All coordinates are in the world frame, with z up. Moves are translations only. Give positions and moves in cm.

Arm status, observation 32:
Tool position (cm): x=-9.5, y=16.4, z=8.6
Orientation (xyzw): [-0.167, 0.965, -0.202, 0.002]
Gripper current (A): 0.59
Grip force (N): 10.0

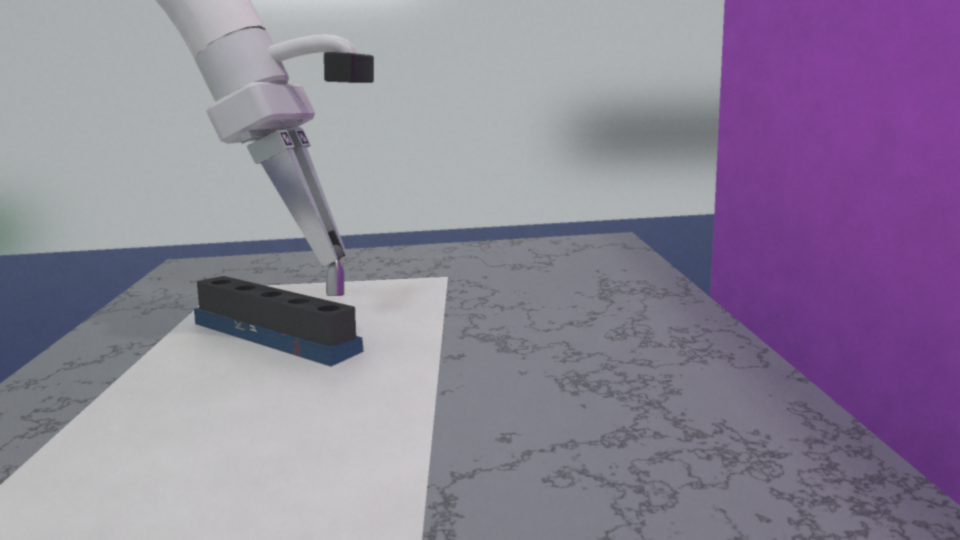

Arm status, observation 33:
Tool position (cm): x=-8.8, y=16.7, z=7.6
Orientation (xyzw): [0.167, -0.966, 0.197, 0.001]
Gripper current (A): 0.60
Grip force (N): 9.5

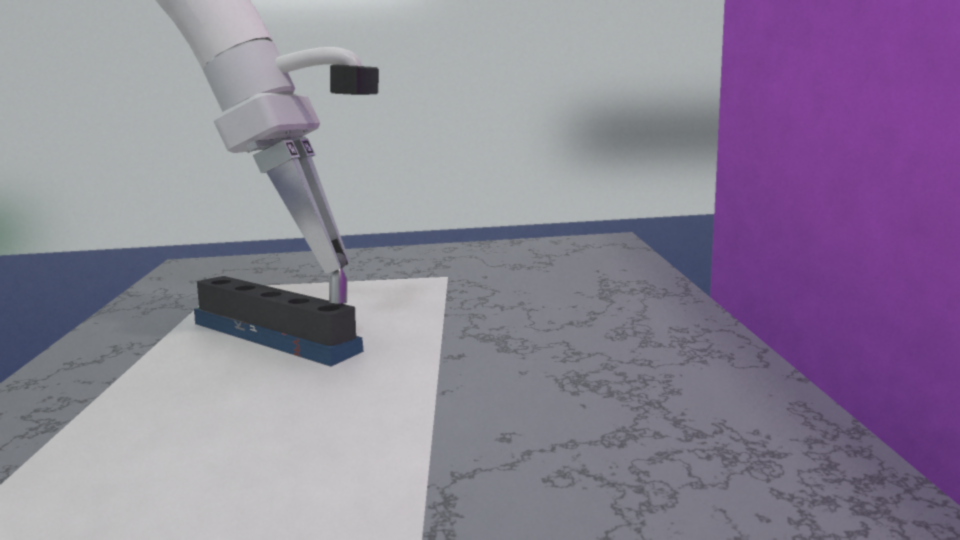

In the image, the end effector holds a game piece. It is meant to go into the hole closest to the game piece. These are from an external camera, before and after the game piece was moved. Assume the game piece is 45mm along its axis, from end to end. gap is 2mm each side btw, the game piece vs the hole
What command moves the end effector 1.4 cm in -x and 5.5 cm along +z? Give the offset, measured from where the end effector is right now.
x=-1.4, y=0.0, z=5.5

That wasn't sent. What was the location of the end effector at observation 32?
x=-9.5, y=16.4, z=8.6
